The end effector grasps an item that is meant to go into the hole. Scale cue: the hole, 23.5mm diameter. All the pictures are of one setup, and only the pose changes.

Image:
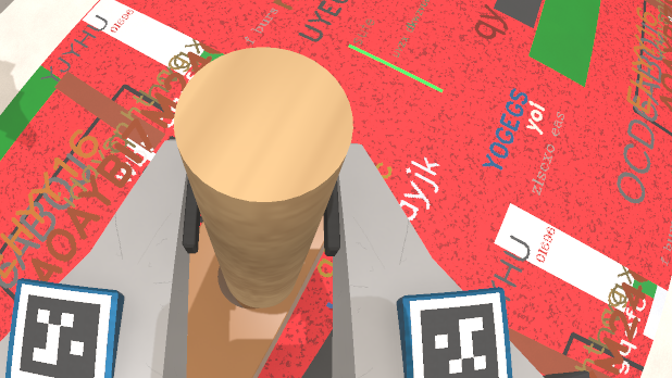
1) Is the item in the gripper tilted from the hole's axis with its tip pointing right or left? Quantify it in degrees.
left, 5.3°

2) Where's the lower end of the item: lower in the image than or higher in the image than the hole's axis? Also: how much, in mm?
lower, 1 mm

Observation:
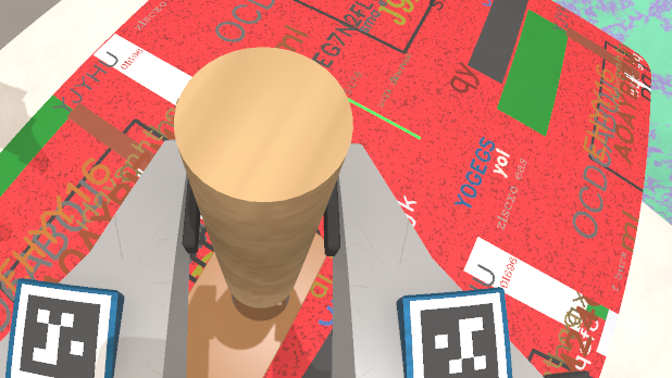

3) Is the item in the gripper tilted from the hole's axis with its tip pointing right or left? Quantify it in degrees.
0.0°

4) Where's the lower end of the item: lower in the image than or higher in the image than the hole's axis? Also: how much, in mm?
0 mm

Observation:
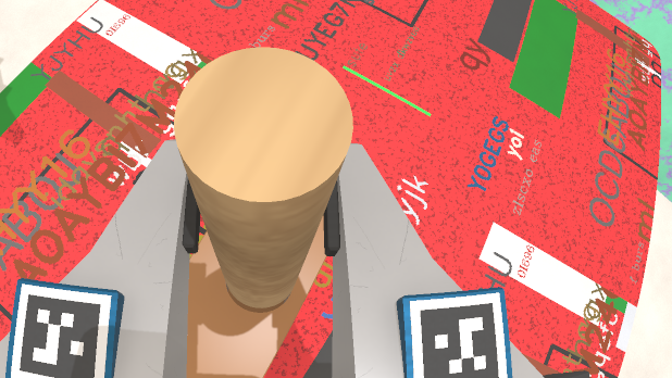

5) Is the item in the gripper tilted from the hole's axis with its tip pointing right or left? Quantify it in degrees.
right, 2.1°

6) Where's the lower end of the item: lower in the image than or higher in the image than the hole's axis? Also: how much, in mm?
0 mm

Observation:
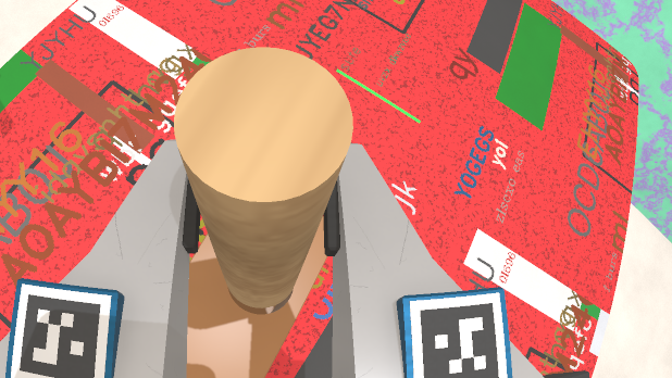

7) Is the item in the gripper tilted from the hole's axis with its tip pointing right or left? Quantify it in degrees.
right, 7.2°

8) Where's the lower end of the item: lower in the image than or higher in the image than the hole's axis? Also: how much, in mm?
0 mm

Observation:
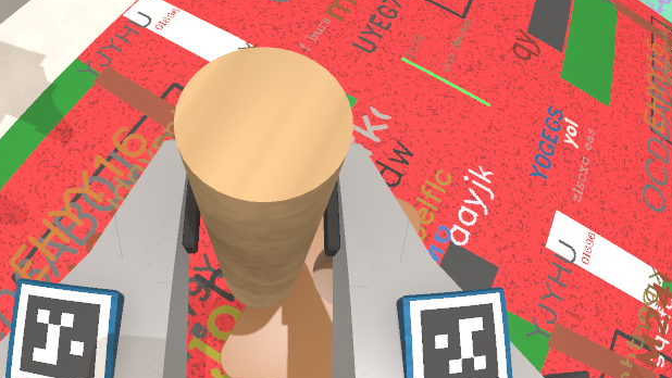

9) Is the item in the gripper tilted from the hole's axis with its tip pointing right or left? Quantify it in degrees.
0.0°

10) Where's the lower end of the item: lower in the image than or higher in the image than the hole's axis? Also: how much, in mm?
0 mm

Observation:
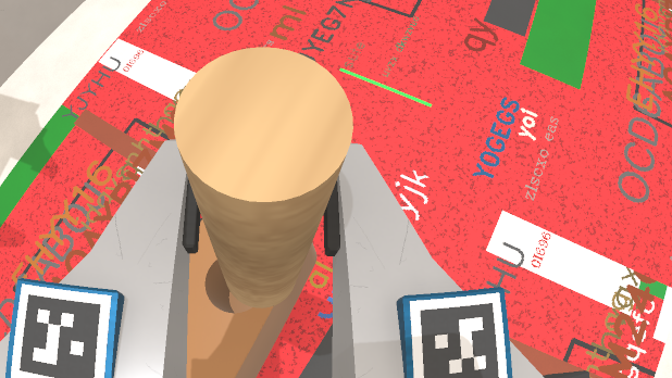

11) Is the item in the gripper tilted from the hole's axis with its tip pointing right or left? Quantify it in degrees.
left, 12.0°

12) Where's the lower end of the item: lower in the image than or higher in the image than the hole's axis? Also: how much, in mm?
lower, 2 mm

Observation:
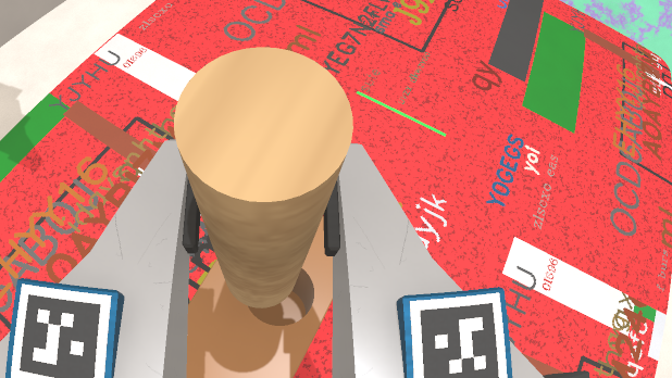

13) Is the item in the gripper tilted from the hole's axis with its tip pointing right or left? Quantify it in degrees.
left, 0.7°

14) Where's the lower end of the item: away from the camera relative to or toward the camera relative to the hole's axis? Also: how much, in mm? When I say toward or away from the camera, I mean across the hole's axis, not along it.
away, 3 mm

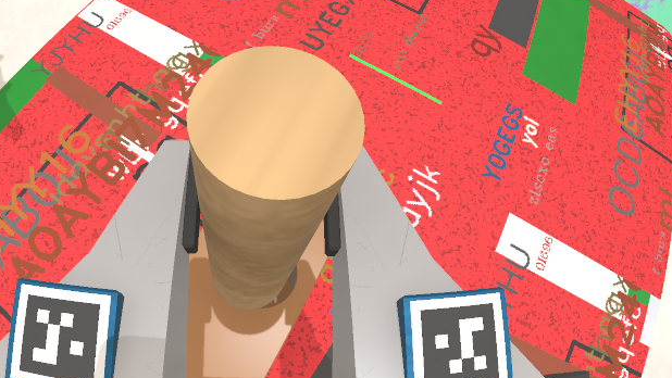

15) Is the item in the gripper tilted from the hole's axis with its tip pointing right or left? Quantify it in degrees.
left, 3.3°

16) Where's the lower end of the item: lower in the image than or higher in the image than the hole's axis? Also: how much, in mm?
lower, 1 mm
